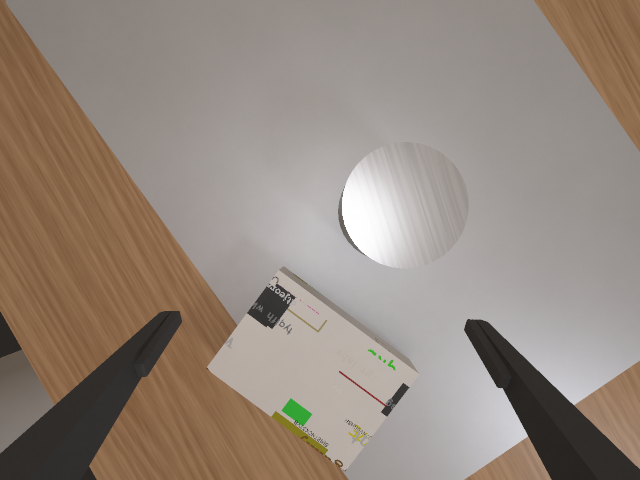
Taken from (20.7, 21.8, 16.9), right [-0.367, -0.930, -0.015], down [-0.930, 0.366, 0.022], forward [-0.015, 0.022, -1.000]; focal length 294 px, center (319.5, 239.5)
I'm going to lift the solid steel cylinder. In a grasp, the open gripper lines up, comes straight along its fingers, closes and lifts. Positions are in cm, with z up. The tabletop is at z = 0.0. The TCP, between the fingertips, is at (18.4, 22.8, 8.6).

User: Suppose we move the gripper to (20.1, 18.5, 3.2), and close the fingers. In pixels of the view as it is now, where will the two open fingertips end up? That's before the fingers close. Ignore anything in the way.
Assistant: (309, 215) and (483, 220)

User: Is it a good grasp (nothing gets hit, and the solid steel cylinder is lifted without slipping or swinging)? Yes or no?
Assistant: Yes

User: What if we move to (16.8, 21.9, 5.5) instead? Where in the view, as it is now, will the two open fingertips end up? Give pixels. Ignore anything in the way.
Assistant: (254, 322) and (462, 328)

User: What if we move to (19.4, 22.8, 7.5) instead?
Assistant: (185, 277) and (437, 283)

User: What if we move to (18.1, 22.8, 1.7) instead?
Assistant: (247, 283) and (403, 287)
